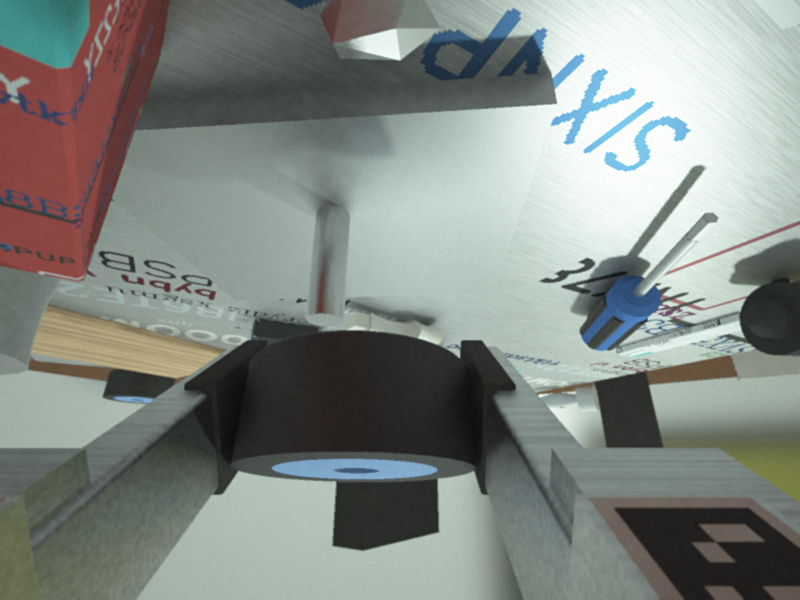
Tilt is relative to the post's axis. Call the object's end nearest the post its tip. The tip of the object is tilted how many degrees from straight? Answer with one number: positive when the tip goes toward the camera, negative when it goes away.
-7°
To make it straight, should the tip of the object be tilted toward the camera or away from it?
The tip should be tilted 7° toward the camera.
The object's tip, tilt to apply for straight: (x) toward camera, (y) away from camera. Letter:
x
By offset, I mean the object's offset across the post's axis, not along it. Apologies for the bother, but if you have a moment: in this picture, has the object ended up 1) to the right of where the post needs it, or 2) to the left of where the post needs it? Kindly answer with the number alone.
1
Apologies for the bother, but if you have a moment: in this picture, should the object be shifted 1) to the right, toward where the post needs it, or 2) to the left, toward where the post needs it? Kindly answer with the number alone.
2
